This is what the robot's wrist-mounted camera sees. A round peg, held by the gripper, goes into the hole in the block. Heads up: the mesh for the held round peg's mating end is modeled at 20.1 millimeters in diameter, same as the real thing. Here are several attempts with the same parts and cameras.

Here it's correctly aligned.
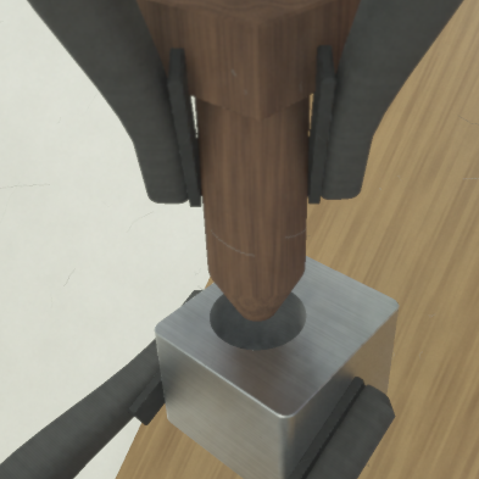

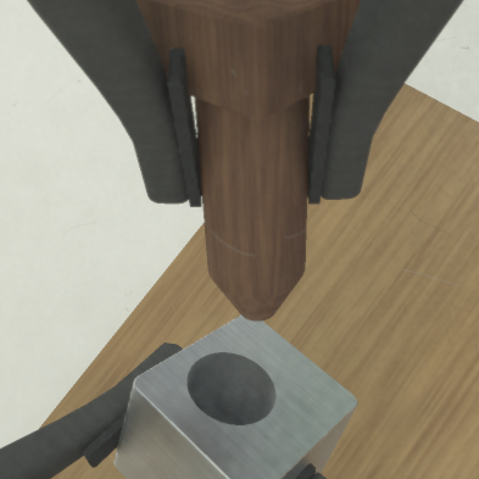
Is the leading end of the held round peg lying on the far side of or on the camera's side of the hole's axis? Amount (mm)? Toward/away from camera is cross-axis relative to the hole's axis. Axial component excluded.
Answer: Far side, 2.8 mm
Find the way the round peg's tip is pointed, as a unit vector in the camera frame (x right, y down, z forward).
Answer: [0.00, 0.83, 0.56]

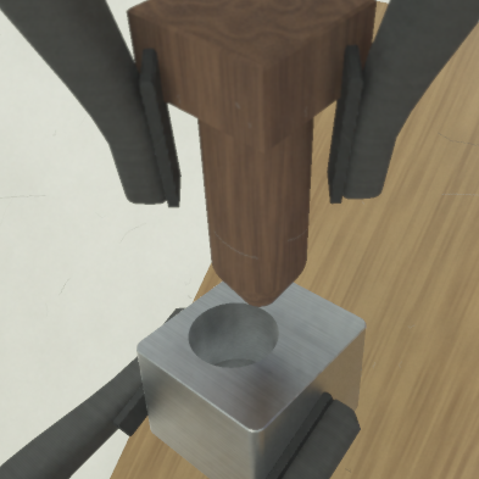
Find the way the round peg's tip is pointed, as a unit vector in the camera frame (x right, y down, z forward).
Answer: [0.00, 0.73, 0.68]

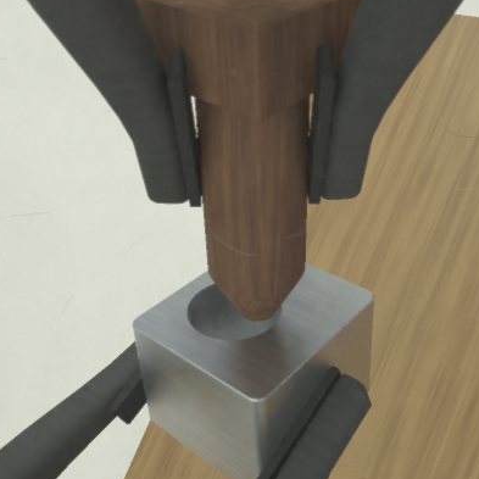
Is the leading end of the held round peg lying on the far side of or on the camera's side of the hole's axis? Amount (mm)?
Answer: Camera's side, 2.9 mm
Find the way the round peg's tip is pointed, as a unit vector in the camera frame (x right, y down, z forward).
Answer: [0.00, 0.83, 0.56]

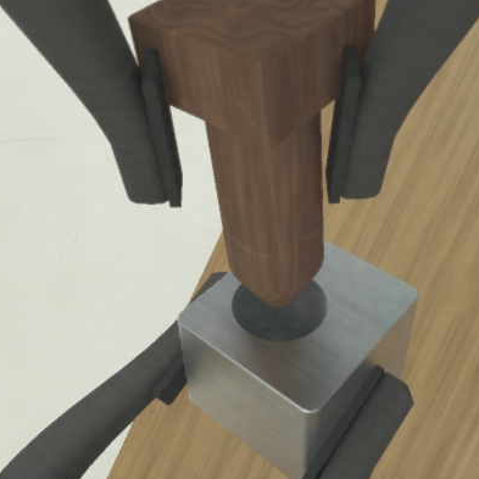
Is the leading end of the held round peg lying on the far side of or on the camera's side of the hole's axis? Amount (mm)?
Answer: Far side, 2.4 mm
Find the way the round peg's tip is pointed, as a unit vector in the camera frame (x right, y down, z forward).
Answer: [0.07, 0.74, 0.67]

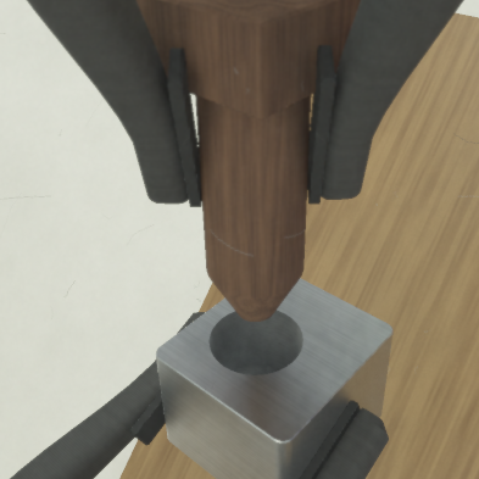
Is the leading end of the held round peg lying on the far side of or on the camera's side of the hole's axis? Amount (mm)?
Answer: Camera's side, 0.4 mm
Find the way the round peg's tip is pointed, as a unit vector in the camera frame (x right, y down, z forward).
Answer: [-0.01, 0.84, 0.55]
